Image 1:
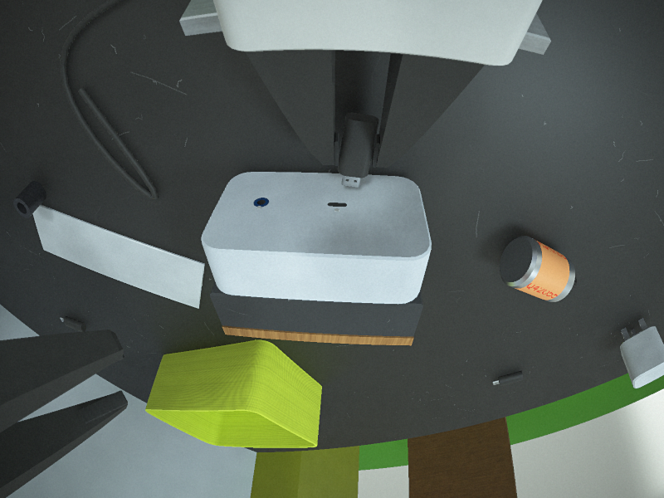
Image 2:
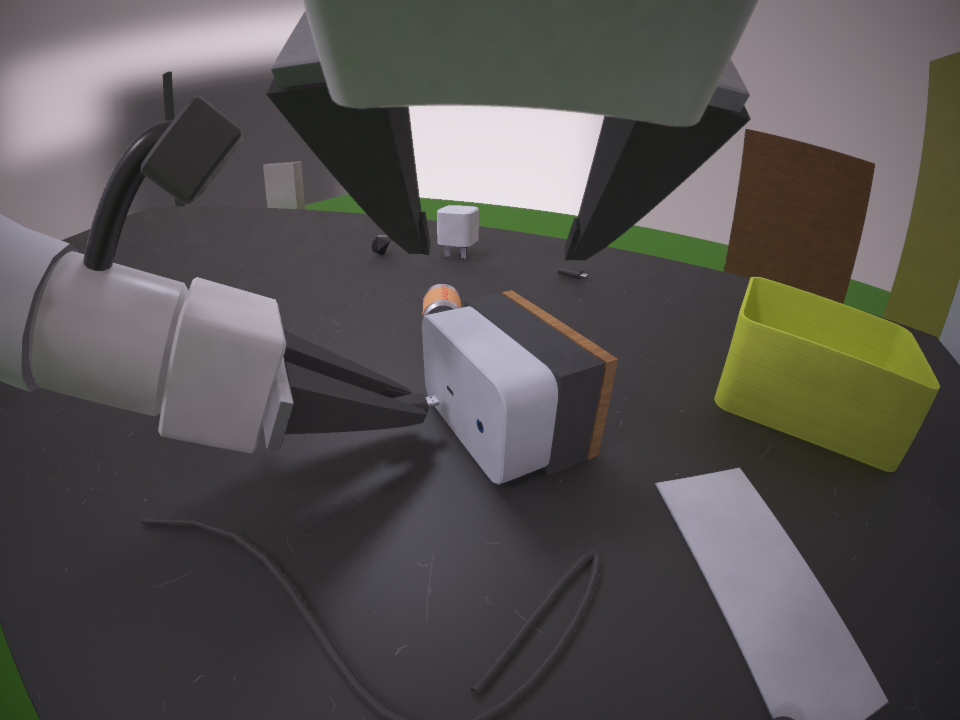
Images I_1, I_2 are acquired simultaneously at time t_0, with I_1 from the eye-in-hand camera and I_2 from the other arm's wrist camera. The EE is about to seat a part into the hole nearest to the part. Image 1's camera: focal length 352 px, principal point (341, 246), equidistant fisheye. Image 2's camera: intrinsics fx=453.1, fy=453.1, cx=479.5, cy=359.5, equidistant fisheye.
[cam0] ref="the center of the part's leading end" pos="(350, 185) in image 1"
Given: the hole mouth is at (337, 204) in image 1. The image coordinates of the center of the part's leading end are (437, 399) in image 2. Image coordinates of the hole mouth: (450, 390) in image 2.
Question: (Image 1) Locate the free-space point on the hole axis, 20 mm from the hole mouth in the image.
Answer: (337, 165)
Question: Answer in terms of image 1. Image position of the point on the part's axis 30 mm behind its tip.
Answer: (361, 125)
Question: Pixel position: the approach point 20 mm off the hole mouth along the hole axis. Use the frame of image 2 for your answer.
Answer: (415, 400)
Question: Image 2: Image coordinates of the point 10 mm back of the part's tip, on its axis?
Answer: (420, 403)
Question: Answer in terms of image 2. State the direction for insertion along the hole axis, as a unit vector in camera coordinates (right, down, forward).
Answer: [0.88, -0.23, 0.41]
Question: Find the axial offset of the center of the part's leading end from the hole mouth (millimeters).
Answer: 5 mm
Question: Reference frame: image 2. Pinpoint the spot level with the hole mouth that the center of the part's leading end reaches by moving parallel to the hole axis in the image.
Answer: (446, 397)
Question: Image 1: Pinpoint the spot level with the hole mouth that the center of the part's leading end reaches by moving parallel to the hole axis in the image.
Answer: (349, 194)
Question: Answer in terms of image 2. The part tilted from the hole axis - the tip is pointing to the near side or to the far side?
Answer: near side
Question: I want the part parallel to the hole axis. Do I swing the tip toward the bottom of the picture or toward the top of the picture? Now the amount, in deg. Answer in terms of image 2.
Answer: up, 4°
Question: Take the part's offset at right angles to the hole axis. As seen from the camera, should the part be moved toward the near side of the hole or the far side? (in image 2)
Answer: near
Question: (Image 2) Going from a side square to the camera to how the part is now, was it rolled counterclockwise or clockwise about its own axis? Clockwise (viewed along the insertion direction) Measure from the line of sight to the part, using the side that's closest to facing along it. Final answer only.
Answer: clockwise
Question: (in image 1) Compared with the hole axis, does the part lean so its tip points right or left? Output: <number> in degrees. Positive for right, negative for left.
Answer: -7
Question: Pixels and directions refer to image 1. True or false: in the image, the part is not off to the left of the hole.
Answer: True
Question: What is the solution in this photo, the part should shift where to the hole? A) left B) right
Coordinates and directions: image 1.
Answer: A
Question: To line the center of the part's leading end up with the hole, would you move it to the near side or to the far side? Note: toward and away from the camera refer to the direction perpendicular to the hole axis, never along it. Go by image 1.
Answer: near side
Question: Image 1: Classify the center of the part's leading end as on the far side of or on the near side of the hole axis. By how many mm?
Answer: far side, 8 mm
